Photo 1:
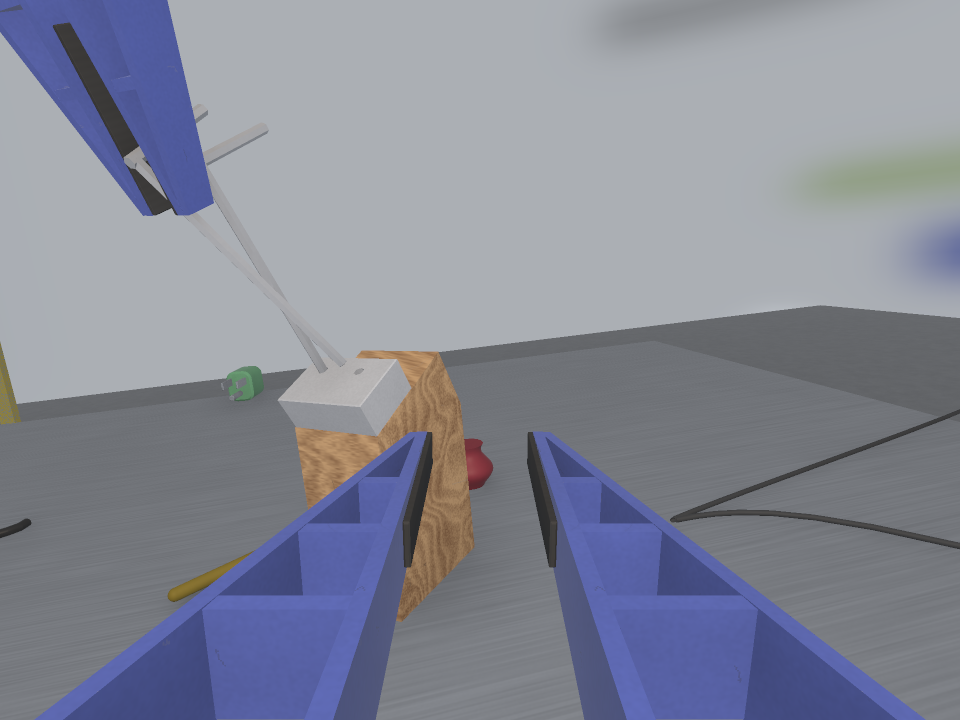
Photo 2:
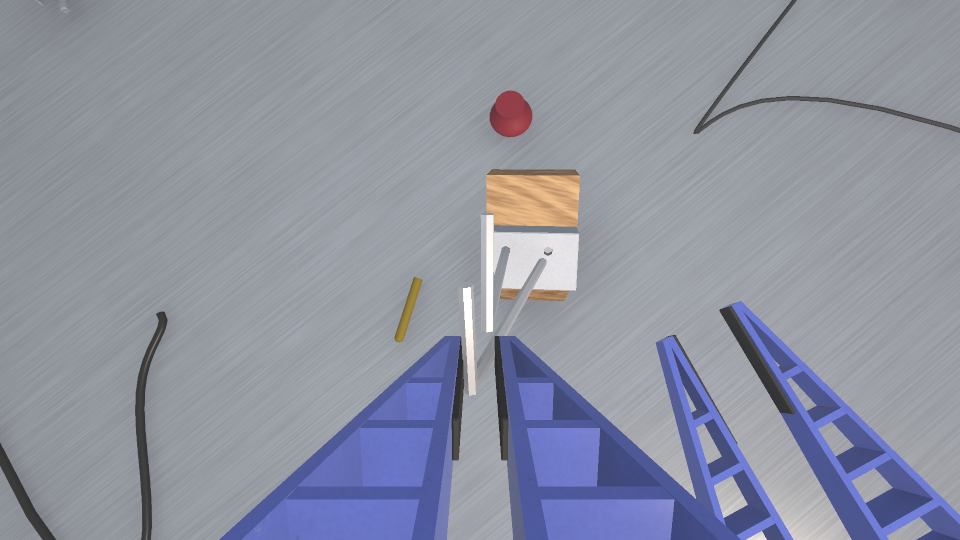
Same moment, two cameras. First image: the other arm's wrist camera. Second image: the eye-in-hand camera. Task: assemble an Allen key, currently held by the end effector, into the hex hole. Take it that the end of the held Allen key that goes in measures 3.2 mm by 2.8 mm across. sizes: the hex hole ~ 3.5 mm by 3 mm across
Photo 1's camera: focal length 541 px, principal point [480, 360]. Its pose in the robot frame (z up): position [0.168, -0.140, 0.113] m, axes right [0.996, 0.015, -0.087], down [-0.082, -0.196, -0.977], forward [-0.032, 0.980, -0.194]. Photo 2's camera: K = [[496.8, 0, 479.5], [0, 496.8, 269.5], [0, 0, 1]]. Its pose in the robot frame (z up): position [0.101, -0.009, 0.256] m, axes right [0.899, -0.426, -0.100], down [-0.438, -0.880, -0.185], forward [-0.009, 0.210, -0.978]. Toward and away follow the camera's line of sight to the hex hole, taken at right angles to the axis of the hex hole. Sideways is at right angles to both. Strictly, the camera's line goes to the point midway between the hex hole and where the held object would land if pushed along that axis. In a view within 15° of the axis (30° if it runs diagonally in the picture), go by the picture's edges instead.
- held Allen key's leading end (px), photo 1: [342, 363]
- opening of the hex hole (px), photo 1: [358, 371]
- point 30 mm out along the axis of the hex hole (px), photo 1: [313, 290]
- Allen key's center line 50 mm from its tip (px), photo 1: [212, 235]
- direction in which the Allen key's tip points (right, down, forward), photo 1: [0.54, 0.66, 0.52]
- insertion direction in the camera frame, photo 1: [0.30, 0.77, 0.56]
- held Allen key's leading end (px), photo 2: [542, 261]
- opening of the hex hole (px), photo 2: [548, 251]
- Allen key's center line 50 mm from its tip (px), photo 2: [500, 334]
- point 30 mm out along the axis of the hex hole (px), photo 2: [550, 275]
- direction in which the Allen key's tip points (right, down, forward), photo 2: [0.33, -0.40, 0.85]
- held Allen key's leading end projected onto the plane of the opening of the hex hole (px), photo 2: [542, 257]
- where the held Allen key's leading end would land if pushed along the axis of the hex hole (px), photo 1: [350, 376]

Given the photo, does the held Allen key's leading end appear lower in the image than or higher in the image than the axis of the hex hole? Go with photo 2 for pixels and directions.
lower
